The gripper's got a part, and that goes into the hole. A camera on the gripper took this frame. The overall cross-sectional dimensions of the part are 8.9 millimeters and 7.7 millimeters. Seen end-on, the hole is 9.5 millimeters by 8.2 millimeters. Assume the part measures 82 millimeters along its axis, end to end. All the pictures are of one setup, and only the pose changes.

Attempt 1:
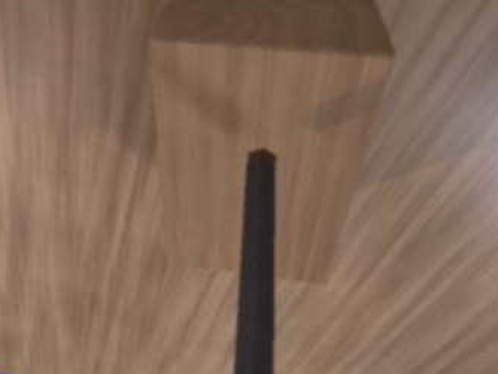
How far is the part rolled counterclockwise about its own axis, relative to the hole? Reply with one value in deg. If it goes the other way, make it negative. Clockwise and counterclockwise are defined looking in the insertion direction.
+5
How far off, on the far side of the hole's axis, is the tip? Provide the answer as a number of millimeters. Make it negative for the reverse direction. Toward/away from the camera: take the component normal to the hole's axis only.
-6
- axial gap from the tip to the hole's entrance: 9 mm

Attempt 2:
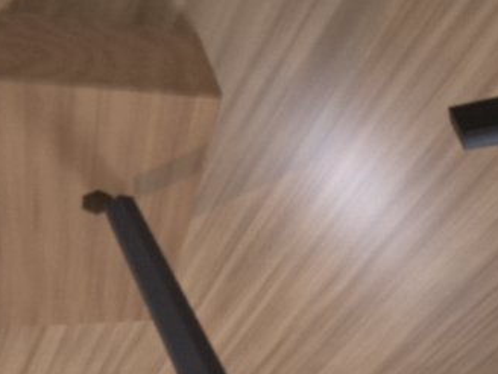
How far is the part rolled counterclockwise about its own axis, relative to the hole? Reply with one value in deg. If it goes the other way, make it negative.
+7
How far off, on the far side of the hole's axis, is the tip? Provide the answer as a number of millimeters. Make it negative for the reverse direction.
-2
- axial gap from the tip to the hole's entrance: 3 mm

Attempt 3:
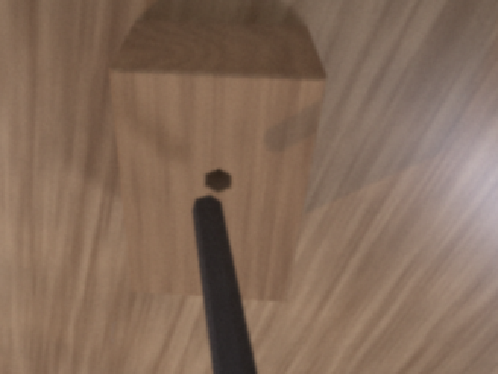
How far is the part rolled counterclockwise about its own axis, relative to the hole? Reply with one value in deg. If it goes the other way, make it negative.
-14
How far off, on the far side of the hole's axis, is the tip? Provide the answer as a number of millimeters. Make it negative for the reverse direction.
0
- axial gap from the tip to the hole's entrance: 12 mm

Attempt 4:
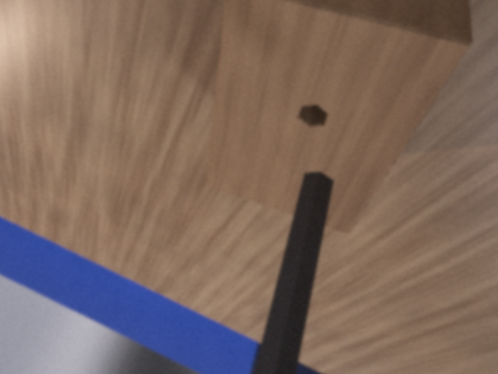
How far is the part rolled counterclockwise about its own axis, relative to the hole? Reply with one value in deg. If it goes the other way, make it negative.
+6
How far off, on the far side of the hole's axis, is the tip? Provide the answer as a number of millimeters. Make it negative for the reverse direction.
-1
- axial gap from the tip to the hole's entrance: 24 mm

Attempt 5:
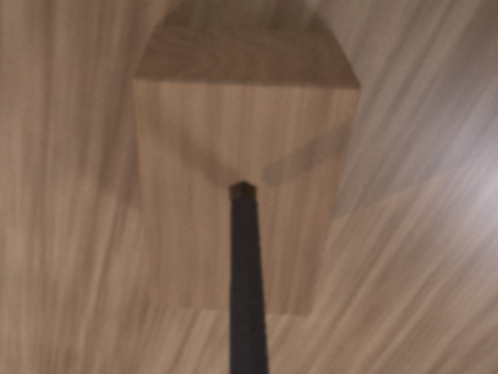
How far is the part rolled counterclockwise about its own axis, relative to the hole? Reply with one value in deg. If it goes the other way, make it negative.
0
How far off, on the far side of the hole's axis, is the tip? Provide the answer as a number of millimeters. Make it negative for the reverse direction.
0
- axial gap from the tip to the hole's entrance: 5 mm

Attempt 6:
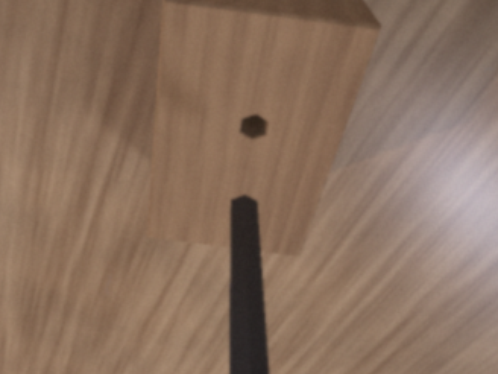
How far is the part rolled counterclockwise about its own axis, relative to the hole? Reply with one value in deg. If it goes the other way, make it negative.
+6
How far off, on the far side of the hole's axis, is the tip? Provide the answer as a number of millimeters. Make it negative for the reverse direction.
+13
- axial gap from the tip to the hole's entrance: 21 mm

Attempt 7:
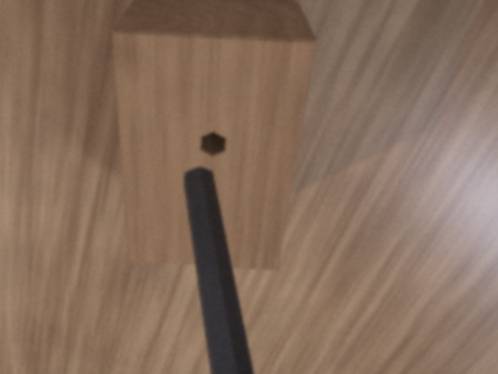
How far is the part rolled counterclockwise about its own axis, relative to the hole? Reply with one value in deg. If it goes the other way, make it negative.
-4
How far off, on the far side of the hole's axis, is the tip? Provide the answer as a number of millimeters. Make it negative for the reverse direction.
-6
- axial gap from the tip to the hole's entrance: 25 mm

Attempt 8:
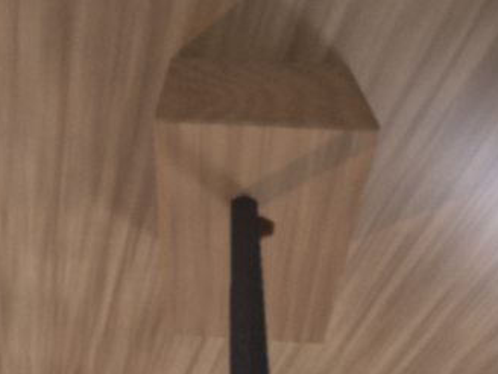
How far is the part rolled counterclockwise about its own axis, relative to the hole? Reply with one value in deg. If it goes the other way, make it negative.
0
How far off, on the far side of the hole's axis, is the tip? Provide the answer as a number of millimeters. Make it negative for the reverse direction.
-10
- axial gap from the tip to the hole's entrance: 1 mm
